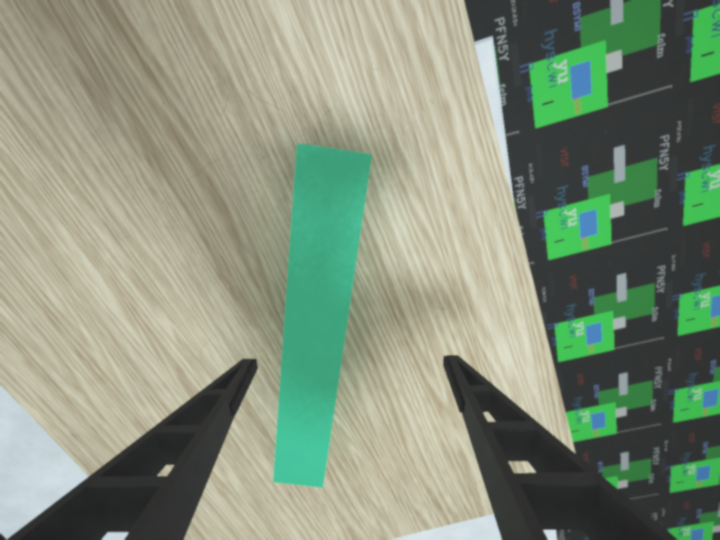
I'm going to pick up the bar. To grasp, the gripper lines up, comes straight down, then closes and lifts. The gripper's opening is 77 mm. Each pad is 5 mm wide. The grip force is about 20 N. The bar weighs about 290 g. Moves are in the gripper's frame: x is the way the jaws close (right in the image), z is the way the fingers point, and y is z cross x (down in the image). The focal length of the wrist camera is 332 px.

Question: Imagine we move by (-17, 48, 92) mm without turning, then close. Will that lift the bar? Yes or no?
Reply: Yes

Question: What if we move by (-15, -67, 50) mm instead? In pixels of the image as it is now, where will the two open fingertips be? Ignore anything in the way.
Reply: (239, 185) and (397, 181)

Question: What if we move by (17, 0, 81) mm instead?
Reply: (322, 285) and (442, 282)
